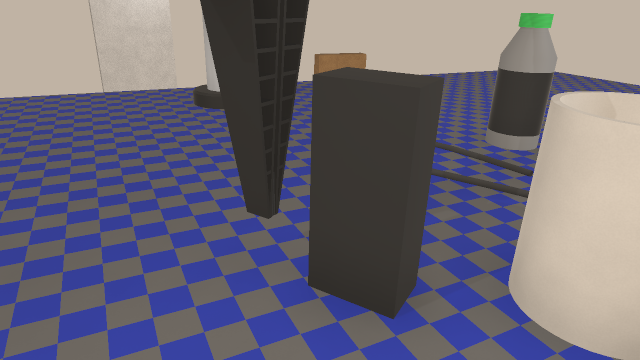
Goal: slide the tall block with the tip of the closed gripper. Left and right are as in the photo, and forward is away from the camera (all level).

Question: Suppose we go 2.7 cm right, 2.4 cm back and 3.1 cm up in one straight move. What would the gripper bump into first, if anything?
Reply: The tall block
